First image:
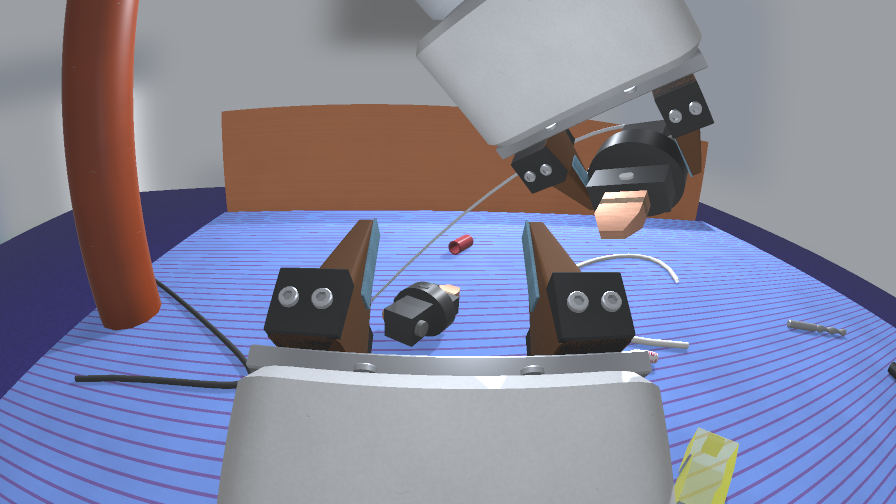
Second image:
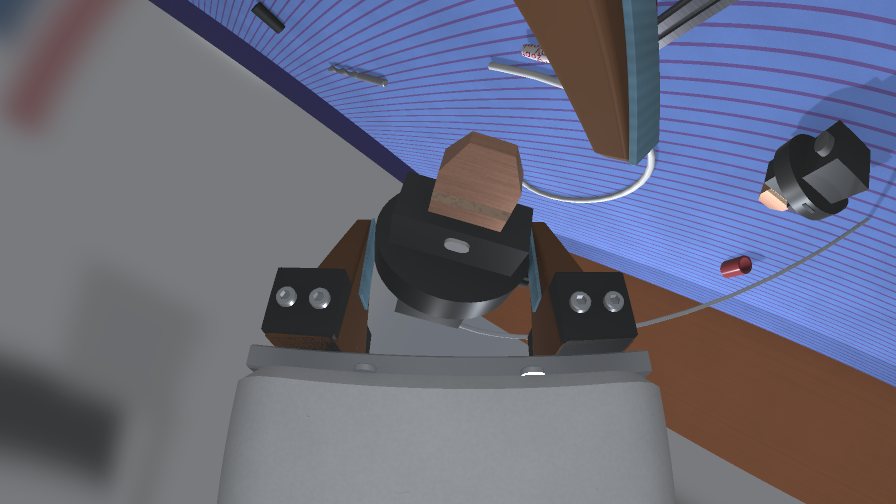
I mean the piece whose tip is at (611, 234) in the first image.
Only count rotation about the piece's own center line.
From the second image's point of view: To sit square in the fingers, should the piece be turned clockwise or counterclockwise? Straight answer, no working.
Counterclockwise
